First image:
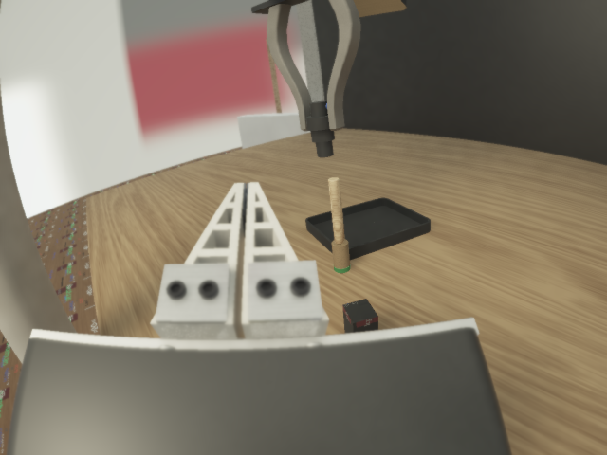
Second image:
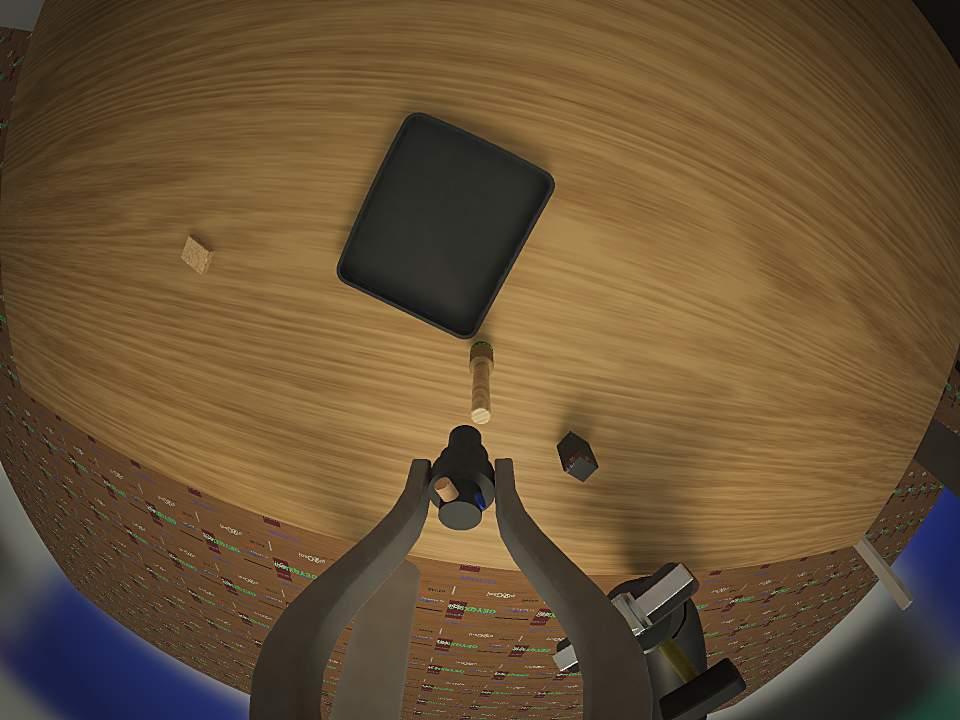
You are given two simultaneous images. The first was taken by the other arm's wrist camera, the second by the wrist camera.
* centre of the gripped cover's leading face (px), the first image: (325, 155)
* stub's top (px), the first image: (333, 178)
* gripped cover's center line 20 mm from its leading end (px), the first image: (322, 131)
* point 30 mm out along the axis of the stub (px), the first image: (329, 143)
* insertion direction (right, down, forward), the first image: [0.13, 0.90, 0.41]
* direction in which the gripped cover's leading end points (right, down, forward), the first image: [0.15, 0.89, 0.43]
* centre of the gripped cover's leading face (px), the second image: (465, 438)
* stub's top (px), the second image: (480, 416)
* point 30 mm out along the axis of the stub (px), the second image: (480, 453)
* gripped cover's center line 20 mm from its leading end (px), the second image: (463, 469)
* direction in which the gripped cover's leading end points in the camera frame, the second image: [0.01, -0.39, 0.92]
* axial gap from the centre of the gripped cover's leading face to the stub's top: 19.3 mm
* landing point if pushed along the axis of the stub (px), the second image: (467, 415)
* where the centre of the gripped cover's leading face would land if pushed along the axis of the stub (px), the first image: (328, 178)
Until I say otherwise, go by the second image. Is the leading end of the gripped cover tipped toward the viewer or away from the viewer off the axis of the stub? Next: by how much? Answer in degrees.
toward, 2°
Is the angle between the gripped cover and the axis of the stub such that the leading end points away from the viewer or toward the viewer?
toward
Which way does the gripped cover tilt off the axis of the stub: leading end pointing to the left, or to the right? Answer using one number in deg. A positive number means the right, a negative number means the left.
0
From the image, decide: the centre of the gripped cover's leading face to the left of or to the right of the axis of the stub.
left
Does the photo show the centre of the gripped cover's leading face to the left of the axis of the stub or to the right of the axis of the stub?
left
